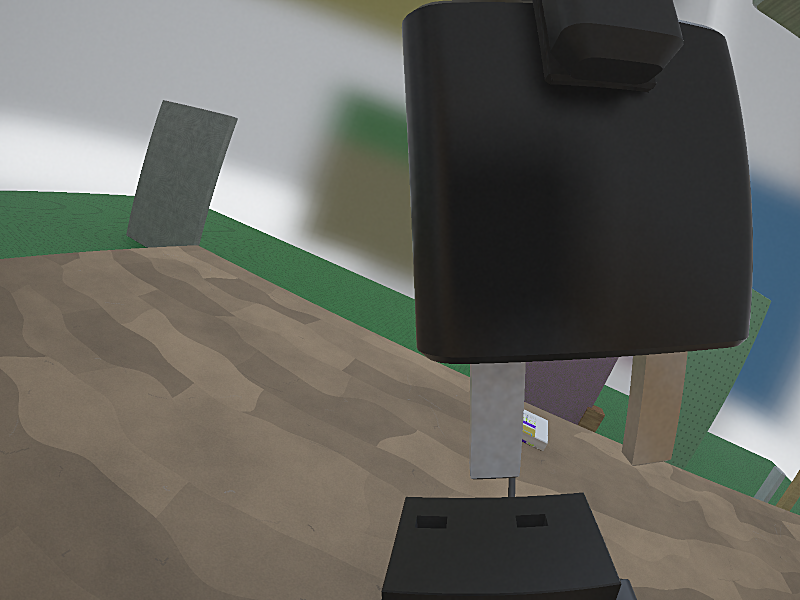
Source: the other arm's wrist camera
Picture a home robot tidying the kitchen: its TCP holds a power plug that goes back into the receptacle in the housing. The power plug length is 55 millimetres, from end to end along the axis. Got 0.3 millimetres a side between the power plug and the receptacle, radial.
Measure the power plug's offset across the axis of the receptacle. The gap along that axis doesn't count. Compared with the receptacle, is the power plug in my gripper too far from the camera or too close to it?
It's too close to the camera.
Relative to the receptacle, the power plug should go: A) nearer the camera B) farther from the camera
B
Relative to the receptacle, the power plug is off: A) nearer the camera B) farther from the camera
A
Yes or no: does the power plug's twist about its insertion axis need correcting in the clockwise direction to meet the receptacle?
Yes
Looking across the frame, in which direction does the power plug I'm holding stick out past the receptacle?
To the right.
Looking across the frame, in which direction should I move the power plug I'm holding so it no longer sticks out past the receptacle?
To the left.
